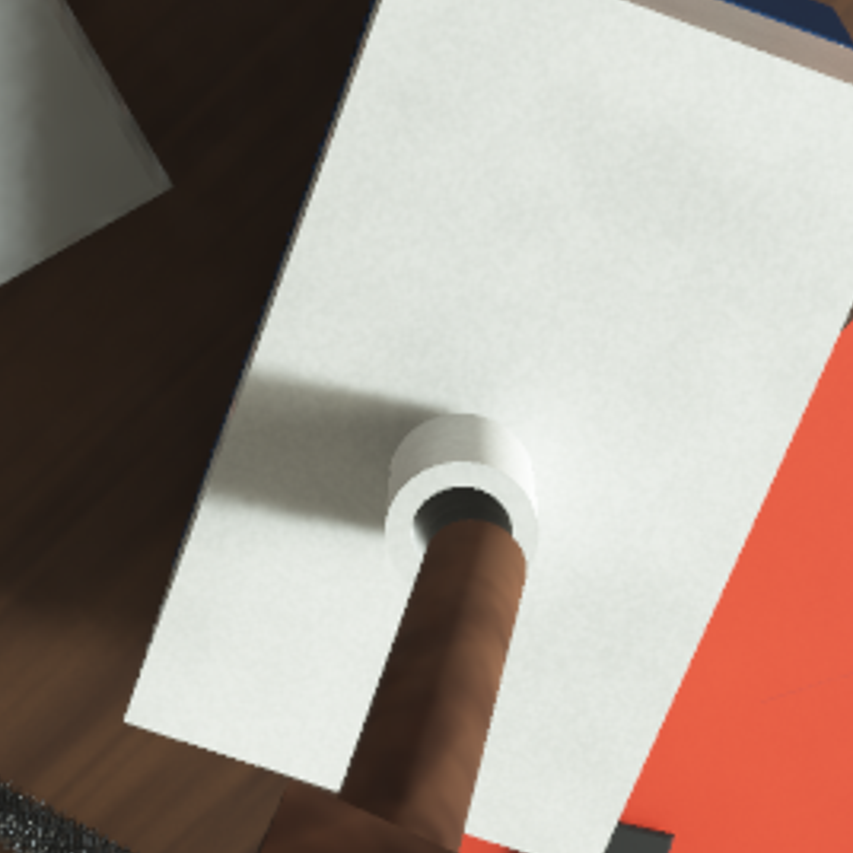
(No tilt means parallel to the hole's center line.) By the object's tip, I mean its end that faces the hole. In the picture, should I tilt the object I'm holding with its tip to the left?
Yes

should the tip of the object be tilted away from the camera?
yes

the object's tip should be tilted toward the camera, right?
no

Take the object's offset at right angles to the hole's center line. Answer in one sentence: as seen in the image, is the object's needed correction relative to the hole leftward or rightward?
Its needed correction is leftward.

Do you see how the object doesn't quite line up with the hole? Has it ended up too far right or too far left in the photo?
It's ended up too far right.

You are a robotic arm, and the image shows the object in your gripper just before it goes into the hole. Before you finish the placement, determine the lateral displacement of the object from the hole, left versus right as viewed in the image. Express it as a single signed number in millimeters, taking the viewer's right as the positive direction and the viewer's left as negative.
+1.2 mm
